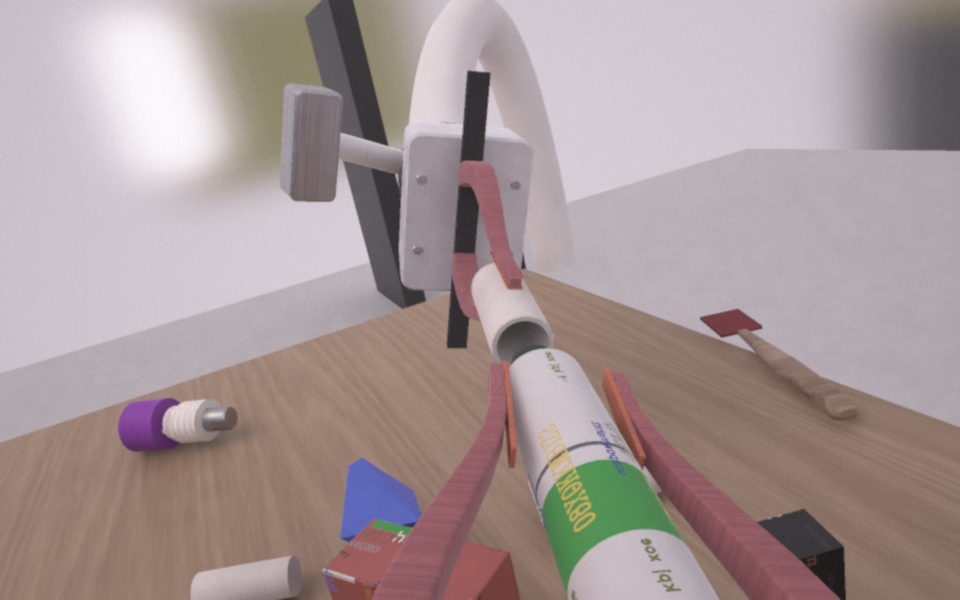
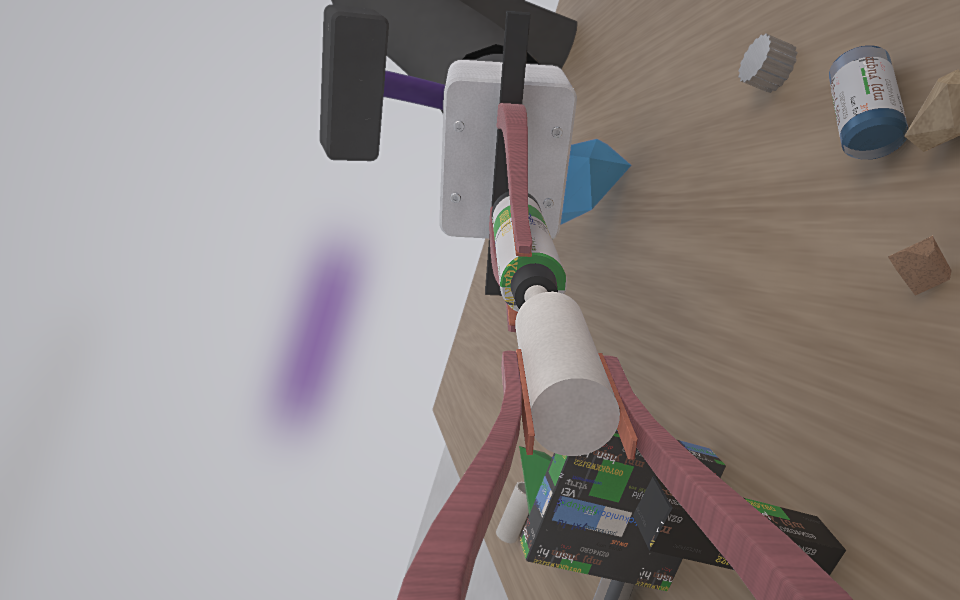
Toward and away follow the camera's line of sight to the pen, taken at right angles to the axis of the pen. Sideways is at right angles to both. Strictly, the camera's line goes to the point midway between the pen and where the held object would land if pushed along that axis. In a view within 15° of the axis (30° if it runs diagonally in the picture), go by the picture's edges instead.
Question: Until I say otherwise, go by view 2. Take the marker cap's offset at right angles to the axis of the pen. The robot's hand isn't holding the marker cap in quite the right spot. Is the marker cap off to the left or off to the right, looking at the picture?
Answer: It's off to the right.
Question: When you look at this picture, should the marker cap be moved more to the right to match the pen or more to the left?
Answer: left
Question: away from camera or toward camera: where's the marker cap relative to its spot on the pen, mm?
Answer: away from camera, 1.3 mm
